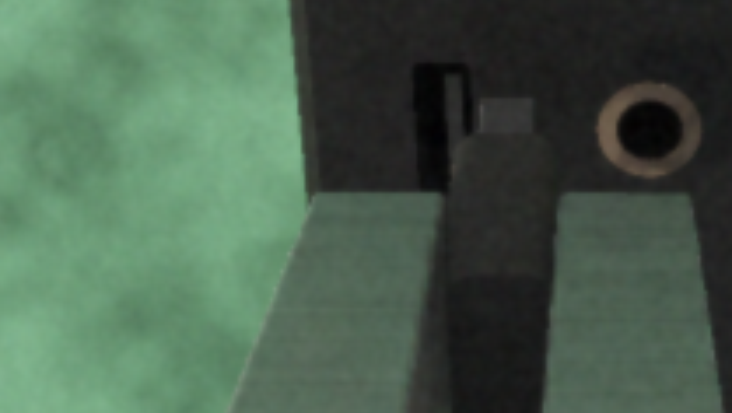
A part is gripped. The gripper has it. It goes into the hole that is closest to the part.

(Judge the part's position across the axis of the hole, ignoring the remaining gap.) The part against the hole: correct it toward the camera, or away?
away

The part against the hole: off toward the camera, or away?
toward the camera

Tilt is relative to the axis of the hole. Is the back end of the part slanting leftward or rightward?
It slants rightward.

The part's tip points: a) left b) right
a

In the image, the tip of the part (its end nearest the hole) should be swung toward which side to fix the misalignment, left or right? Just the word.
right

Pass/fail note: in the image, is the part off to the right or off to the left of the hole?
Off to the right
